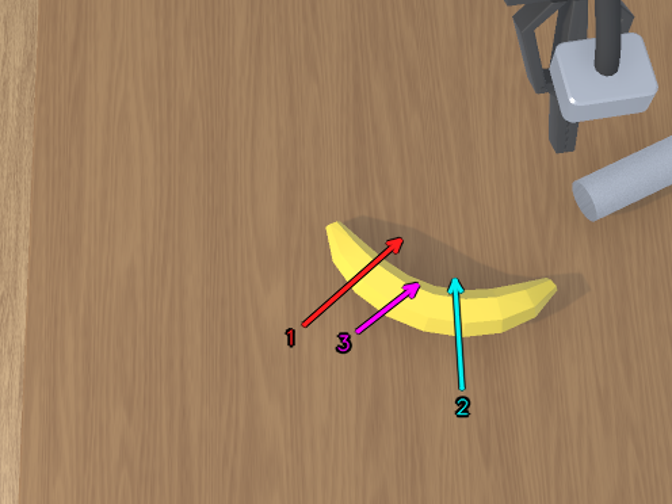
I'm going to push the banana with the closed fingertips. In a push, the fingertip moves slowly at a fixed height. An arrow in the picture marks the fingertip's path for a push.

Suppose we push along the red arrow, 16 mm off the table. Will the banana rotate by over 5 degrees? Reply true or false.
true
